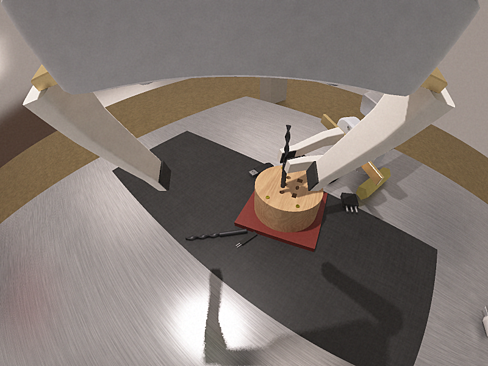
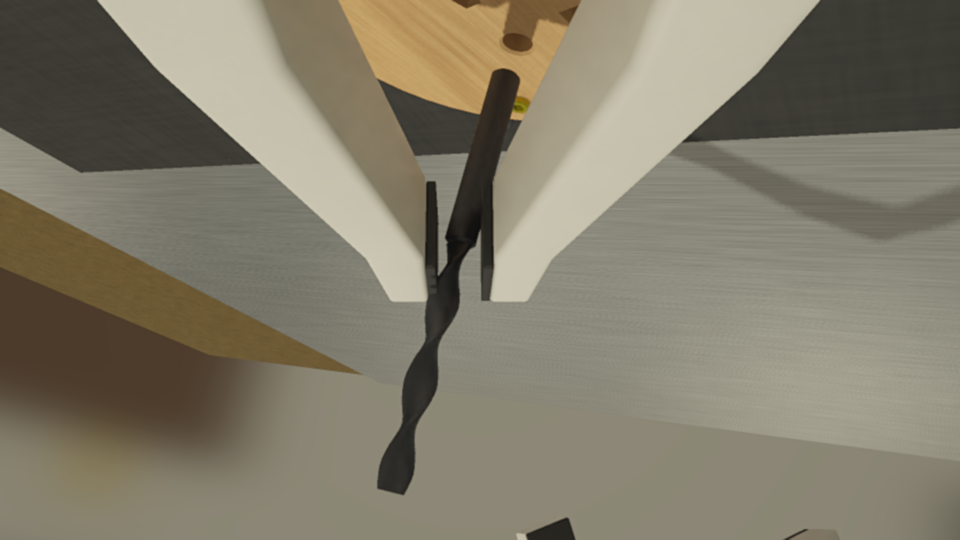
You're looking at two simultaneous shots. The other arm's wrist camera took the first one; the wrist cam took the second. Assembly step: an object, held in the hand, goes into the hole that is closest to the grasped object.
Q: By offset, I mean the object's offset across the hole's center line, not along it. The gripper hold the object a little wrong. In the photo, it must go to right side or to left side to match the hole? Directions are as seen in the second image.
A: Right side
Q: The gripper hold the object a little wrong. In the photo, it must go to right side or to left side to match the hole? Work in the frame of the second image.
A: Right side
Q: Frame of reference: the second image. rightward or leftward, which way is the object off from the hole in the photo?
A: leftward
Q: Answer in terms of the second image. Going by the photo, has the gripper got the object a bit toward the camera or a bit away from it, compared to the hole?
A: A bit toward the camera, 0.6 mm.
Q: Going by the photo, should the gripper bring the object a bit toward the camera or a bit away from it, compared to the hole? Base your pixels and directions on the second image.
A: A bit away from the camera, 0.6 mm.
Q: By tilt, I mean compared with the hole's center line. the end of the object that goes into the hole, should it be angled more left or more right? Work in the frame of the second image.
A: left
